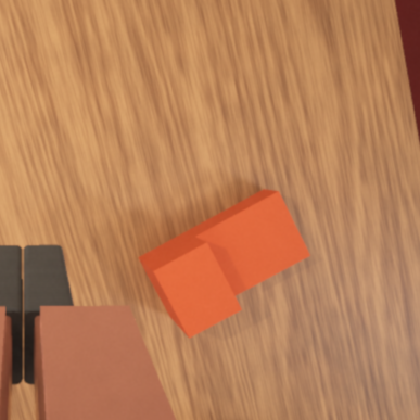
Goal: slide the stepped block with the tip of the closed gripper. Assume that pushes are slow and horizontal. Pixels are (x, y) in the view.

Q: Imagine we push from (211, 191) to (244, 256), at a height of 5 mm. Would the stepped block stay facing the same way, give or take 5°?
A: No.
